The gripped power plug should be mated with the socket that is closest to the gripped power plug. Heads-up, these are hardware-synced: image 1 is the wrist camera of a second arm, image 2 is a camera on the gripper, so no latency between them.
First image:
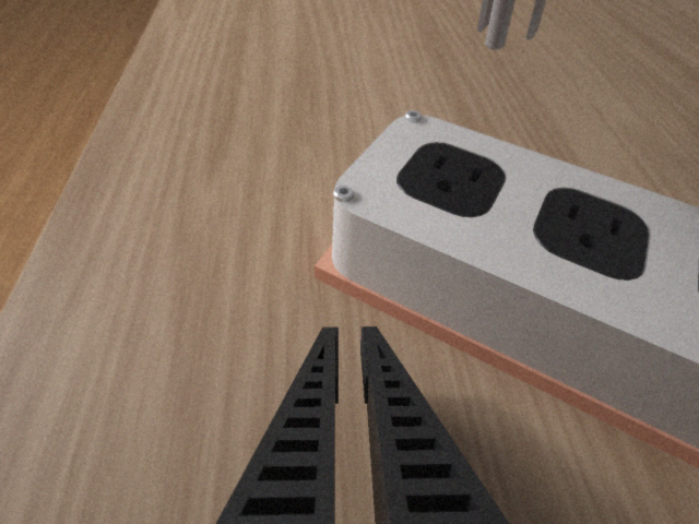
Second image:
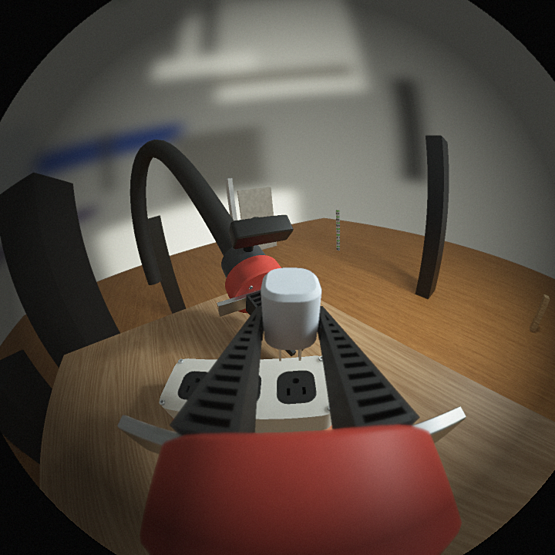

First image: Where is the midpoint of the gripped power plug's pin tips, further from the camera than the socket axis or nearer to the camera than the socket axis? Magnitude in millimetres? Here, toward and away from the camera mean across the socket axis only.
1.3 mm further

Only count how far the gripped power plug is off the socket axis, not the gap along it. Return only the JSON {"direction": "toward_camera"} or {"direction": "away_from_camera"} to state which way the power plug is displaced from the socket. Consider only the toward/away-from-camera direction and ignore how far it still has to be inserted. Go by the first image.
{"direction": "away_from_camera"}
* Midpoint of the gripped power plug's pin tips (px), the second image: (289, 352)
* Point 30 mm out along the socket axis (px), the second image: (293, 363)
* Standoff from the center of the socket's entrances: 44.1 mm
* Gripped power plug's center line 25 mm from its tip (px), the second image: (290, 324)
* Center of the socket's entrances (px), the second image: (296, 386)
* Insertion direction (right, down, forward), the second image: [0.08, 0.91, 0.42]
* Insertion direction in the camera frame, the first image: [-0.06, 0.64, 0.76]
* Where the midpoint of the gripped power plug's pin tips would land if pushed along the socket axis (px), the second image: (294, 387)
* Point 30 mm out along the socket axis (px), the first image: (477, 91)
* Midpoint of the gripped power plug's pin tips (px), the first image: (501, 38)
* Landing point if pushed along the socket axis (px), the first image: (458, 175)
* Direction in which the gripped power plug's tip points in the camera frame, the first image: [0.02, 0.69, 0.73]
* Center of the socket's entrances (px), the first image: (452, 176)
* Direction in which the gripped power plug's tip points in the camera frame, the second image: [-0.01, 0.90, 0.43]
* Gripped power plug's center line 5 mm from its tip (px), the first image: (506, 17)

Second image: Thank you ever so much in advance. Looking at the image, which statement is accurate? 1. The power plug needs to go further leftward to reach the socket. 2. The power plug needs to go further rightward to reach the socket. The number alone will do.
2
